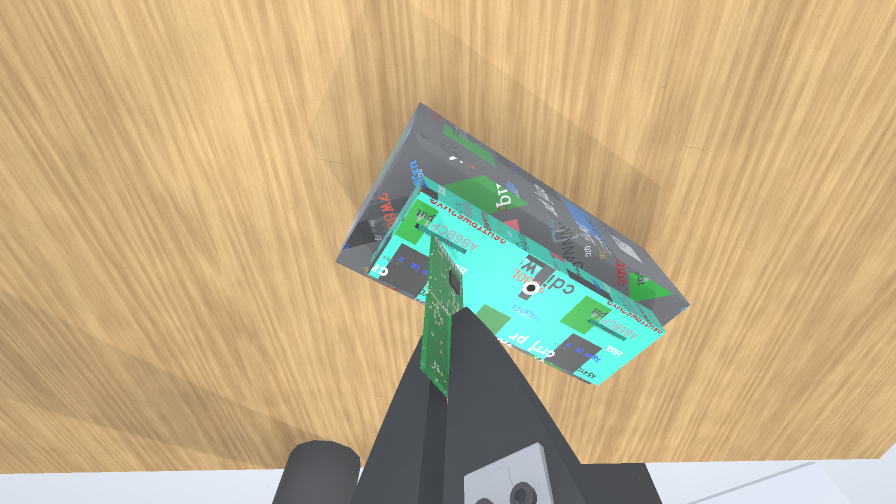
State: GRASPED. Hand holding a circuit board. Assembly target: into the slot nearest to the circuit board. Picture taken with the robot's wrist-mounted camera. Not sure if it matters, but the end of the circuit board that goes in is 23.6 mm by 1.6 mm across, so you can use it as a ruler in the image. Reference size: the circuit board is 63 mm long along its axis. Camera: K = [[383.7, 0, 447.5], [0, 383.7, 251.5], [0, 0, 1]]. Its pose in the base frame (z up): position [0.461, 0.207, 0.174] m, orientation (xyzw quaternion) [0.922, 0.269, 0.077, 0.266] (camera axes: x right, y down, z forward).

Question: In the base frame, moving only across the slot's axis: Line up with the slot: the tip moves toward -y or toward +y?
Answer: +y
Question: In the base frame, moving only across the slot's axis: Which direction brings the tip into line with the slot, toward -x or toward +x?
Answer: -x
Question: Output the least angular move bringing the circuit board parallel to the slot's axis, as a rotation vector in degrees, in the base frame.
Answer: [-3, -2, 0]
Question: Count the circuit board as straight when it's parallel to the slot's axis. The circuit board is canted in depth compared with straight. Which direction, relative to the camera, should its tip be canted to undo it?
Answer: Away from the camera
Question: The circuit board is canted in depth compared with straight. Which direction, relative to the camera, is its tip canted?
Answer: Toward the camera
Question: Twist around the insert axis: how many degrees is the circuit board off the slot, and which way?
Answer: 29.1°, clockwise
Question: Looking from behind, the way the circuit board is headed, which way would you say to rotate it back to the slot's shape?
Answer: Counterclockwise.
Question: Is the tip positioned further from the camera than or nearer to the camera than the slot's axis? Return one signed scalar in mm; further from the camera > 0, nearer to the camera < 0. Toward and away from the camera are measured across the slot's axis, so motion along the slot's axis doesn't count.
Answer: 4.4
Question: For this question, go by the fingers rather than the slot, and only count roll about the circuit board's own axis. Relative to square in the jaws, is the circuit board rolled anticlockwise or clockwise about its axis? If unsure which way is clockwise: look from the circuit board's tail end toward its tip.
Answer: clockwise
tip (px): (447, 255)
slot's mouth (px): (441, 238)
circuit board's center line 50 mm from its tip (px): (445, 354)
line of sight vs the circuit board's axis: 36.5°
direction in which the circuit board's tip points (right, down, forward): [0.01, -0.59, 0.81]
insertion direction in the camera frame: [0.00, -0.53, 0.85]
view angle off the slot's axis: 30.3°
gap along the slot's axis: 5.5 mm
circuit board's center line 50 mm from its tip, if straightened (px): (446, 346)
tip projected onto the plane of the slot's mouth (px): (447, 248)
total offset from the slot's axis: 5.1 mm
